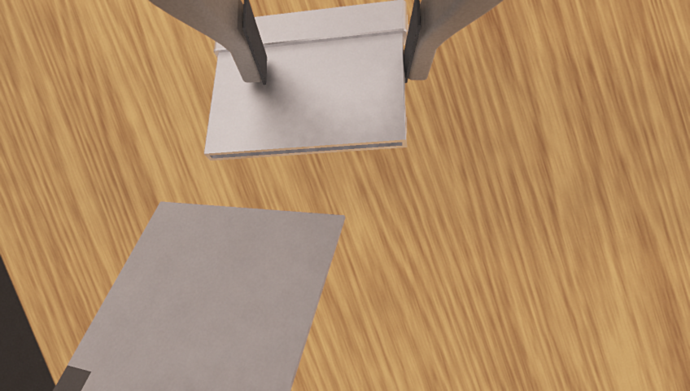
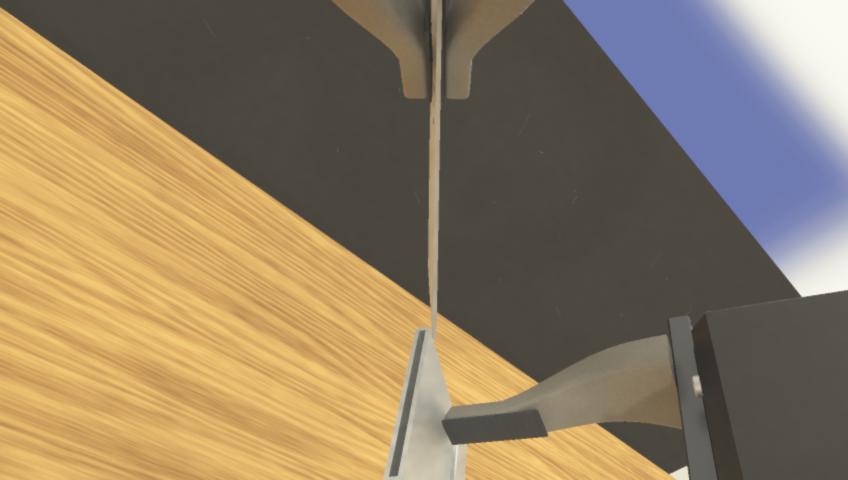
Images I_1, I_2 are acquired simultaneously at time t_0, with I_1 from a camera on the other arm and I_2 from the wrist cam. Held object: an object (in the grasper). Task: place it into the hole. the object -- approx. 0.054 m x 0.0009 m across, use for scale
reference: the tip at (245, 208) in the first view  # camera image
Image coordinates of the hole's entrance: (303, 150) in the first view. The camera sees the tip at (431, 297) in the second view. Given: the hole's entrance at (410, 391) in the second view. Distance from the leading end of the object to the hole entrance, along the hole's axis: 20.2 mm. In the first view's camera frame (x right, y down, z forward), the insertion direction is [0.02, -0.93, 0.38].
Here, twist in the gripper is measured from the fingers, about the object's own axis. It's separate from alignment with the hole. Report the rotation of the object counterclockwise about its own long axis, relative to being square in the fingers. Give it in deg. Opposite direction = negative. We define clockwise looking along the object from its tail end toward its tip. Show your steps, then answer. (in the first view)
Across its tip, its midline runs from (165, 202) to (339, 215)
Square in the fingers, that would run from (162, 199) to (341, 218)
So it's rolled about 3° counterclockwise
So: 3
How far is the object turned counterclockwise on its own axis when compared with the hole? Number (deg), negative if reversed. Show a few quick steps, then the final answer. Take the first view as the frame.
Across its tip, its midline runs from (165, 202) to (339, 215)
Matched to the hole, that would run from (158, 194) to (343, 224)
So it's rolled about 8° counterclockwise
So: 8
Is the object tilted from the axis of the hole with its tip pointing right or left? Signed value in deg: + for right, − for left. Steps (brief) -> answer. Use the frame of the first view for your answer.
Tip at (245, 208)
30 mm back along its center line: (194, 321)
If it were straight, that would be at (233, 332)
The difference has a component of 38.0 px left
At about 4.62 px/mm, that's 38.0 / 4.62 = 8.2 mm
Its tail end leans asin(8.2 / 30) = 16° that way, so its tip points right
So: 16
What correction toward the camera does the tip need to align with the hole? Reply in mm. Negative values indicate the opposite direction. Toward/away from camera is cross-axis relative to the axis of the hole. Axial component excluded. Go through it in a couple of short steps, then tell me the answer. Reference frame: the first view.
The first view: tip at (245, 208), hole at (303, 150)
The second view: tip at (431, 297), hole at (410, 391)
Let g be the gap along the axis, d the offset away from the first view's camera, and s the offset to the right in the first view
s ≈ -13.9 mm
In the first view it looks 15.3 mm out along the axis: 0.89 g + 0.46 d + 0.03 s = 15.3
In the second view it looks 12.6 mm across the axis (right is positive): -0.78 d - 0.62 s = 12.6
Solving: g = 20.3 mm, d = -5.1 mm
So: -5.1
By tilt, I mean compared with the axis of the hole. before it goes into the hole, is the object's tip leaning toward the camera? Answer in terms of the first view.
no
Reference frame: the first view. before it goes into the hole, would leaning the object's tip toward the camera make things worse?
no
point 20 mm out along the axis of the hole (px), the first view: (299, 218)
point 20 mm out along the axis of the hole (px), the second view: (390, 327)
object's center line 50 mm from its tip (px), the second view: (434, 97)
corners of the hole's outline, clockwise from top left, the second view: (419, 331), (425, 330), (398, 474), (389, 475)
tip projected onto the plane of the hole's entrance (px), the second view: (448, 359)
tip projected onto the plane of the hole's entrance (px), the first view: (252, 137)
